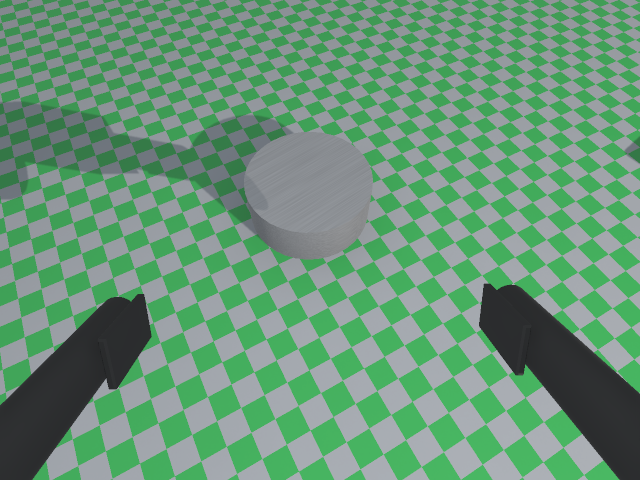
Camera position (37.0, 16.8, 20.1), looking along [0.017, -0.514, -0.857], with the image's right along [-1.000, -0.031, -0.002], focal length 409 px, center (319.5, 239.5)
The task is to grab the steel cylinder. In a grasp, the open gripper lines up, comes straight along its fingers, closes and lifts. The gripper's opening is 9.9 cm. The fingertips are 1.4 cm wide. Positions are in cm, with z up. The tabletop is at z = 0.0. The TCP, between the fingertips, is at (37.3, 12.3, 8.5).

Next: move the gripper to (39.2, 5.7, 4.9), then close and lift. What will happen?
The fingers miss it, and close on air.

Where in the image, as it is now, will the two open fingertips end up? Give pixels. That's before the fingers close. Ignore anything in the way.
(171, 204) and (387, 198)

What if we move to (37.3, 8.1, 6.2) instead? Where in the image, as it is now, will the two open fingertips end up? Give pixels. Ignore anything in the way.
(195, 234) and (443, 227)

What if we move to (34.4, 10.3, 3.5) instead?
(268, 315) and (499, 308)

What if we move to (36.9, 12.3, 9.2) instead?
(152, 306) and (502, 295)

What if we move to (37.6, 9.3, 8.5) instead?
(161, 228) and (455, 220)

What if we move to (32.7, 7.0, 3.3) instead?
(312, 249) and (520, 243)

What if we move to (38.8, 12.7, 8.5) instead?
(93, 327) and (431, 316)

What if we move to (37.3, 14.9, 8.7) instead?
(121, 408) and (499, 395)

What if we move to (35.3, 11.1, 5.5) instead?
(238, 314) and (501, 305)
